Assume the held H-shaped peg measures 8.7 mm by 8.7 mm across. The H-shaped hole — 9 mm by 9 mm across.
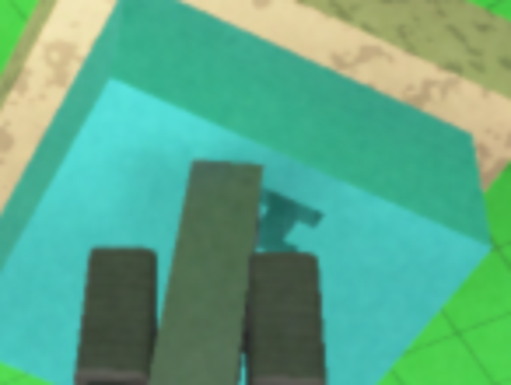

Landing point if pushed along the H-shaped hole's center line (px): [227, 179]

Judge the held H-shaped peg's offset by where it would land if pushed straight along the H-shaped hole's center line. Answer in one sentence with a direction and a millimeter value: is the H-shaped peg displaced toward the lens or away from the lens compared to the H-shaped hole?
It is displaced 7 mm toward the lens.

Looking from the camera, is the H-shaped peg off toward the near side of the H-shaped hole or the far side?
Near side
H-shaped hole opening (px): [276, 224]

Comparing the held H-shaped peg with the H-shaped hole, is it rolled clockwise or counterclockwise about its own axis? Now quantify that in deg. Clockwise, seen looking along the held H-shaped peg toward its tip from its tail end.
Counterclockwise, 26 degrees

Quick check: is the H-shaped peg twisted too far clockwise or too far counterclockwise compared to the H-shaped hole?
counterclockwise

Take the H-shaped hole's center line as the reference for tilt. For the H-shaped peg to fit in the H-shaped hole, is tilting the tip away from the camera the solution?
No
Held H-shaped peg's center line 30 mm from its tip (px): [201, 350]
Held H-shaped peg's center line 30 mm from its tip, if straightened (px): [216, 356]

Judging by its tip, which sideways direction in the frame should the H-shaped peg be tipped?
Left
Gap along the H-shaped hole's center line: 2 mm
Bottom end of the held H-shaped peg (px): [226, 189]
